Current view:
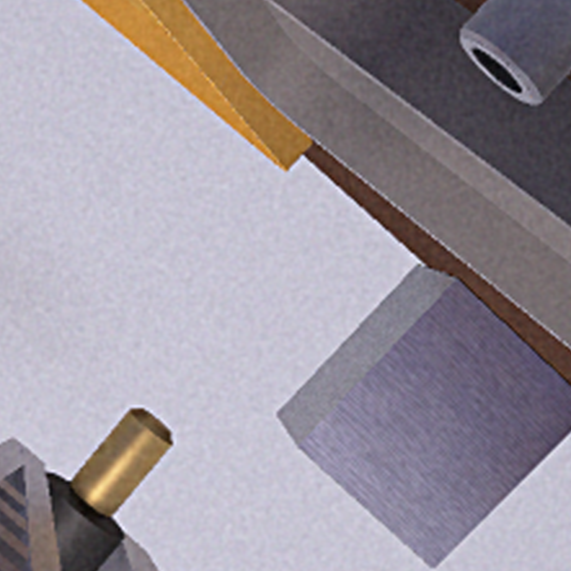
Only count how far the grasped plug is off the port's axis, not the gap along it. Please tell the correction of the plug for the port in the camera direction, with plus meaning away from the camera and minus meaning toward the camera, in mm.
-2.3 mm
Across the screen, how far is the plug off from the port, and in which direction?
1.2 mm to the left
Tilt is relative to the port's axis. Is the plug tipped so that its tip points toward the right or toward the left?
Its tip points toward the left.
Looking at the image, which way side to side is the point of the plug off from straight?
Left
